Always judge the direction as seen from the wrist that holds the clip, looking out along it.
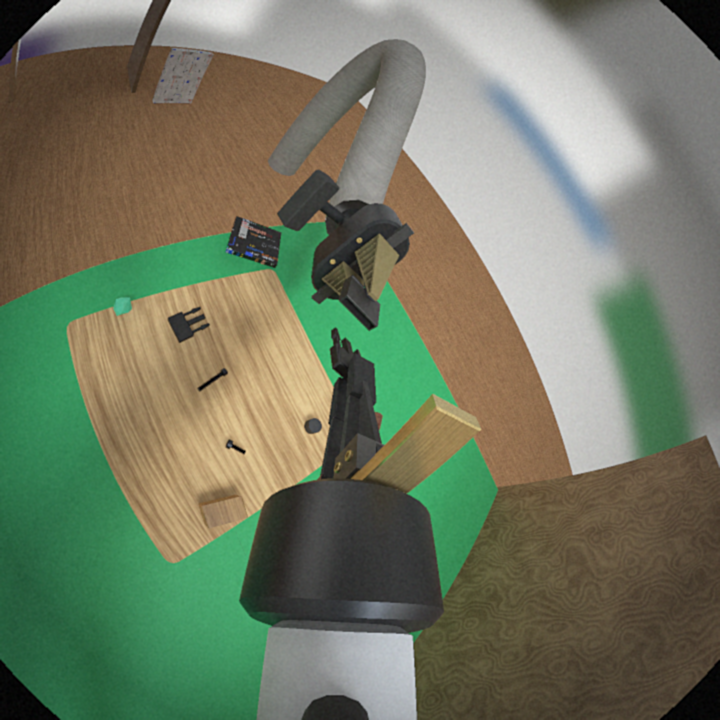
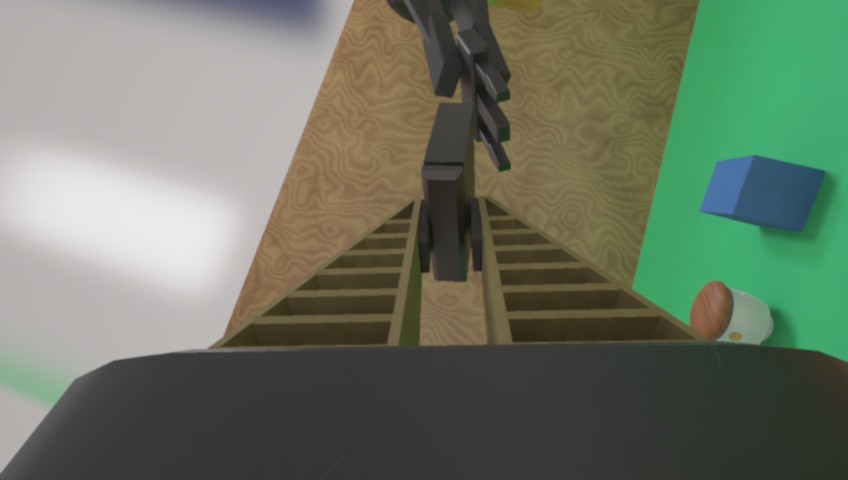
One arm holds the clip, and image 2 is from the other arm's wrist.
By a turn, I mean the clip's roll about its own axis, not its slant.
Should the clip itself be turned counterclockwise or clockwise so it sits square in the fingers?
counterclockwise
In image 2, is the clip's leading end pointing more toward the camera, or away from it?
toward
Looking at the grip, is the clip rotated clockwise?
yes
